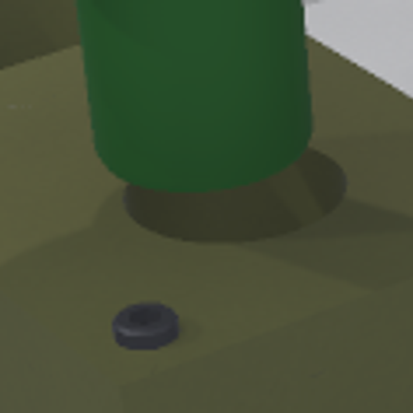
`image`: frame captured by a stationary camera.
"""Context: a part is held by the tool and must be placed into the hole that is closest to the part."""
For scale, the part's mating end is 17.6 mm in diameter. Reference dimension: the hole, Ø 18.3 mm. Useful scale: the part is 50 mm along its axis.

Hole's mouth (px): (235, 190)
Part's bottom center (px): (204, 144)
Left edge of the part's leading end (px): (100, 153)
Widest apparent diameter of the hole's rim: 224 px
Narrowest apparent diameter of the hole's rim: 102 px
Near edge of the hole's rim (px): (240, 242)
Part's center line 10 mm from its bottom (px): (192, 26)
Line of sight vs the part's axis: 64°
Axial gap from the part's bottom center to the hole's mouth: 5 mm
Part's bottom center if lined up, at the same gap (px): (230, 138)
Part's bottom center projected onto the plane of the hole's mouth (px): (209, 195)
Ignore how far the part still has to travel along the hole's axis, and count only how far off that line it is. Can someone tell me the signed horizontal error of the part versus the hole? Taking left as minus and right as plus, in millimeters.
-2 mm
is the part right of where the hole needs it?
no
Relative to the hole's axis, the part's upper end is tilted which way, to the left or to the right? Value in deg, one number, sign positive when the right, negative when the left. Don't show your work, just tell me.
0
